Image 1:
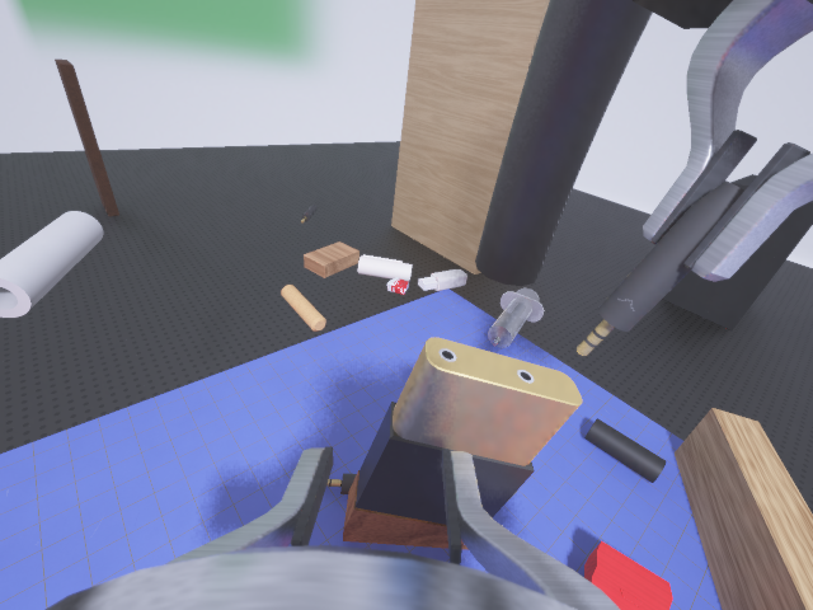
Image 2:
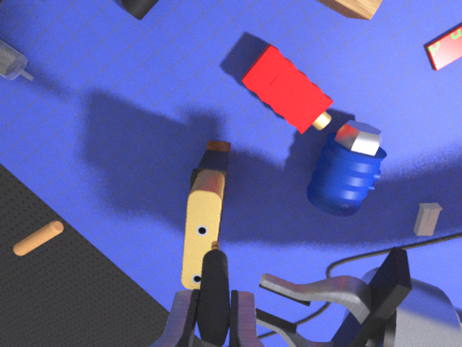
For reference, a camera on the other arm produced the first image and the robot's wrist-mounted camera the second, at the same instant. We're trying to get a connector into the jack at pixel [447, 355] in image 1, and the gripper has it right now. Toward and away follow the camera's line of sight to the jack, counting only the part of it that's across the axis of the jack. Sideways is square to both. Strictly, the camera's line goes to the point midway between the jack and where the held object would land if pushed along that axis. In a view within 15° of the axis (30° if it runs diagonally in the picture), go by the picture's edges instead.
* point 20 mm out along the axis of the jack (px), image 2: [191, 305]
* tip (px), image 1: [580, 352]
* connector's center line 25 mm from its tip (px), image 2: [214, 277]
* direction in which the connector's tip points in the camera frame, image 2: [-0.04, -0.24, 0.97]
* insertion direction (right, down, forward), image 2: [0.03, -0.29, 0.96]
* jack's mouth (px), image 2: [197, 278]
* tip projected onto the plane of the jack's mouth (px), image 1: [545, 397]

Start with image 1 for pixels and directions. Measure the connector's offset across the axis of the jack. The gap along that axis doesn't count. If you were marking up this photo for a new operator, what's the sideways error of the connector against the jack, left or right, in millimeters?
Right, 32.5 mm
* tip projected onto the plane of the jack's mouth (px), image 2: [218, 223]
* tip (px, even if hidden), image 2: [215, 244]
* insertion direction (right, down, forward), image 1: [-0.32, 0.79, 0.52]

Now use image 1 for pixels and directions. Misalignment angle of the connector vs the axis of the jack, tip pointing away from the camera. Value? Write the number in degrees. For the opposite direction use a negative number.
1
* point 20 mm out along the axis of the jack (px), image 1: [473, 306]
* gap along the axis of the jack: 19.8 mm
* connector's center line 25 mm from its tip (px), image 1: [643, 288]

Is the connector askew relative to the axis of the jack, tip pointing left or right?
left

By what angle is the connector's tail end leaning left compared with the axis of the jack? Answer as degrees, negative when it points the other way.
-5

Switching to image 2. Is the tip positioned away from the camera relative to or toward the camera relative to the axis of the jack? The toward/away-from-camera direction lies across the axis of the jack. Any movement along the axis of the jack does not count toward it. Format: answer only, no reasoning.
toward

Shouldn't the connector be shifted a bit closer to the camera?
No

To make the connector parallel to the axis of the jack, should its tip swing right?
yes
